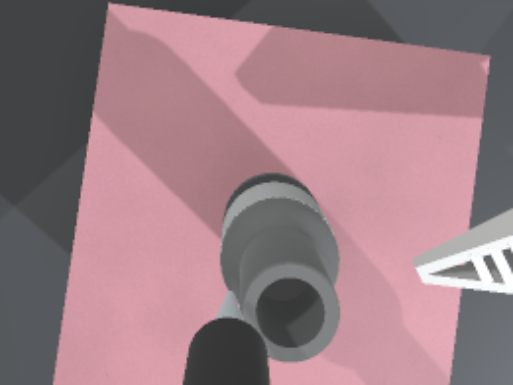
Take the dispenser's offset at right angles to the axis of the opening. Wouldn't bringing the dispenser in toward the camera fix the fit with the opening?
No

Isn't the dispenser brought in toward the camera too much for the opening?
Yes

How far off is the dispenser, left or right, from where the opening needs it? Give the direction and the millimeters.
11 mm left

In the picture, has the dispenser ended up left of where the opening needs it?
Yes
